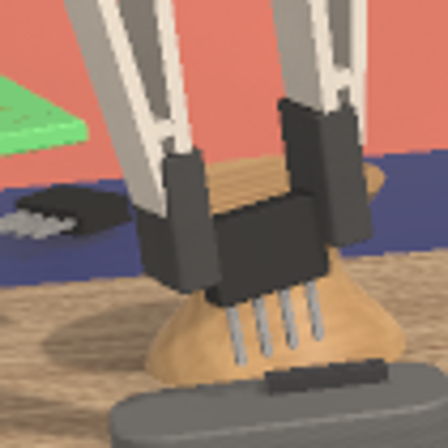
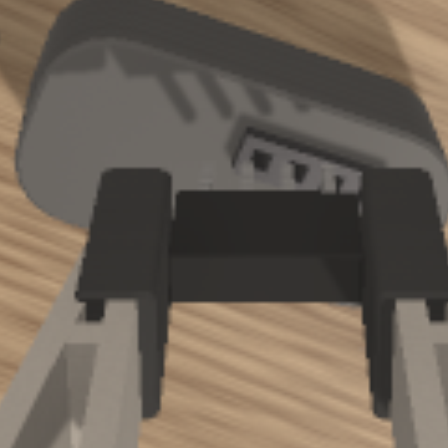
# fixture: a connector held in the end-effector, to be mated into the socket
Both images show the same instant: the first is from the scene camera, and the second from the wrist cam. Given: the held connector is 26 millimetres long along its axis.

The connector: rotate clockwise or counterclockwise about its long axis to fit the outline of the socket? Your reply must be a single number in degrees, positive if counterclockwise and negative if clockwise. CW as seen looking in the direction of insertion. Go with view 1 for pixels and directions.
-22

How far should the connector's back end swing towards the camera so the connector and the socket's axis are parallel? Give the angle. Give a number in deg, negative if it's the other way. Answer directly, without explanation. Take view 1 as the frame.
-1
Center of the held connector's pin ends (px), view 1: (280, 351)
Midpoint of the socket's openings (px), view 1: (325, 368)
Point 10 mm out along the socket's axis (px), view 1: (320, 313)
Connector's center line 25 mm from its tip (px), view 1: (255, 213)
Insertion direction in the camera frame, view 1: [0.06, 0.95, 0.30]
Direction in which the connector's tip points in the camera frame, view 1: [0.14, 0.94, 0.32]
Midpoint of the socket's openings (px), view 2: (314, 178)
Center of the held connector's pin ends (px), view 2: (267, 168)
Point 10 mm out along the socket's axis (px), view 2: (322, 217)
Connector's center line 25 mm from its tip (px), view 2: (265, 274)
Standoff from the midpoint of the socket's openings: 4 mm
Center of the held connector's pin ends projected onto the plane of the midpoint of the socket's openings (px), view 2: (265, 154)
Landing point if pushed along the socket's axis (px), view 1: (282, 372)

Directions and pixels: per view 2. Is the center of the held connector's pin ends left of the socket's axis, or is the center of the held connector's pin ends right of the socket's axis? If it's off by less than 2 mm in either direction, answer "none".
Left
